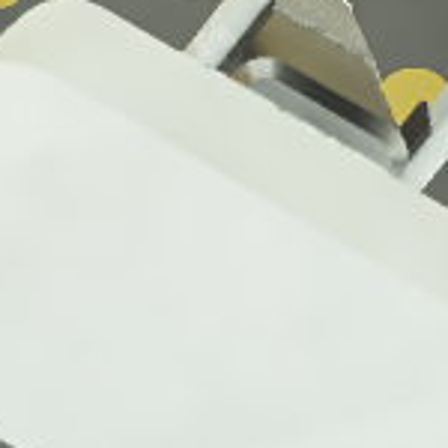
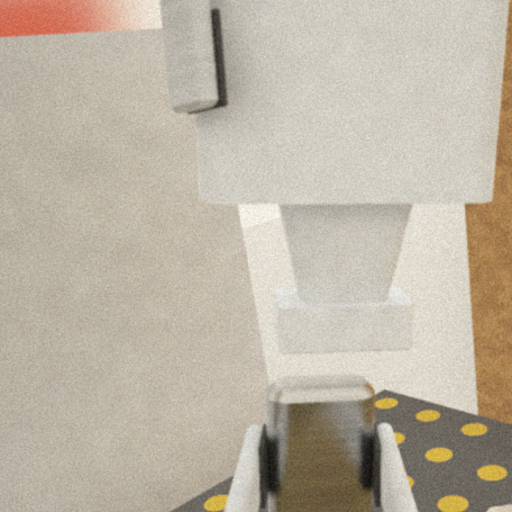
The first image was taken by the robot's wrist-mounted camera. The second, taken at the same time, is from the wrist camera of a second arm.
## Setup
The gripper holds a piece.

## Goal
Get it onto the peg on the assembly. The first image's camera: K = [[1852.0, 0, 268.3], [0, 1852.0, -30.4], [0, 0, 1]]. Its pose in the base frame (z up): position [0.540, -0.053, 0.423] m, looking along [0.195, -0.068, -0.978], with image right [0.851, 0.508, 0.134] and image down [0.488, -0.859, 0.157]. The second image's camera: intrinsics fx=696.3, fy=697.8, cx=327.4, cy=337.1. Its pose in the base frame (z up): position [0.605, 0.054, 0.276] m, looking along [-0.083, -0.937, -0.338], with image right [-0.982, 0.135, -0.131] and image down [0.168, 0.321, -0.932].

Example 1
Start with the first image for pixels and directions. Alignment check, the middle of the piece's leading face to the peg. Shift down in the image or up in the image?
Up
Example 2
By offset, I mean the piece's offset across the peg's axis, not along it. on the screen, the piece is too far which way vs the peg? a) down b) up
a
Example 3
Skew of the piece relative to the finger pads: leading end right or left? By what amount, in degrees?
0°
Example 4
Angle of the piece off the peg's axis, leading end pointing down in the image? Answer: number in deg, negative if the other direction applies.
0
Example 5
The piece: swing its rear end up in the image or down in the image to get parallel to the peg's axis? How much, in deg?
0°
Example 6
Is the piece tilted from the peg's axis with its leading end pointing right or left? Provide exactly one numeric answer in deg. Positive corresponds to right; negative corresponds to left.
0
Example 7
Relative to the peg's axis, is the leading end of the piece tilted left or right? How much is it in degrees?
0°
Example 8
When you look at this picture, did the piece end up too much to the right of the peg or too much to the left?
left
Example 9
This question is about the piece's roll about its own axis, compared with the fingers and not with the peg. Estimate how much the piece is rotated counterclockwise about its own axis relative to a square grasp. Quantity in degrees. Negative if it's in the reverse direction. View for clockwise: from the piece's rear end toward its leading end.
-29
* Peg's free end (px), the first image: (311, 140)
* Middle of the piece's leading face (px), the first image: (245, 173)
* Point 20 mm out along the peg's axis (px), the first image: (317, 176)
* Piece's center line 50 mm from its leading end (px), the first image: (240, 293)
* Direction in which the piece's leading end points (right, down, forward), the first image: [0.00, -0.09, 1.00]
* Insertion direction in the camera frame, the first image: [-0.01, -0.10, 1.00]
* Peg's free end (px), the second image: (320, 381)
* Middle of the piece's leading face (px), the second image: (341, 339)
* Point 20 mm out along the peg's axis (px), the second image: (320, 290)
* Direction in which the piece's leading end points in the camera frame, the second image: [-0.01, 0.95, 0.31]
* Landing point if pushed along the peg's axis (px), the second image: (340, 370)
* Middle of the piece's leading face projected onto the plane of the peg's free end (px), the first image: (245, 160)
